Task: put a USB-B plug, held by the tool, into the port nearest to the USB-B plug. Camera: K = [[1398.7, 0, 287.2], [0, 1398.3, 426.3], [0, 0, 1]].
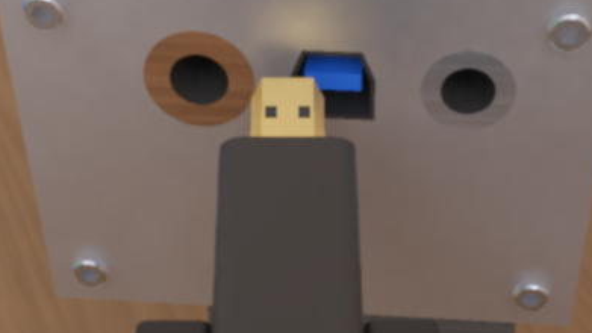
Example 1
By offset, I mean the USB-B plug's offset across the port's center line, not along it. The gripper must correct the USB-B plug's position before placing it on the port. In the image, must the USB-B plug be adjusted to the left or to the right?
To the right
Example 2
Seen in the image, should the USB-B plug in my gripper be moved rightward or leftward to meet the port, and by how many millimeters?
Rightward, 4.7 mm
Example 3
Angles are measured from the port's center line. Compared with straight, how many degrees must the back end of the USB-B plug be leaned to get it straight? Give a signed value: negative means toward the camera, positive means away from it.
-5°
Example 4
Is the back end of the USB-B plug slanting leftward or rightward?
It slants rightward.
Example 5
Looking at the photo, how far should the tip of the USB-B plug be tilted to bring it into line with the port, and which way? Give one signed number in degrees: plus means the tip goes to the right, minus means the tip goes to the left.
7°
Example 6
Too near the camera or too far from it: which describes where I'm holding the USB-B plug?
Too far from it.
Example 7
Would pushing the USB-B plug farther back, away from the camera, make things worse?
Yes
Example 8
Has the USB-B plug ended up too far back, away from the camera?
Yes
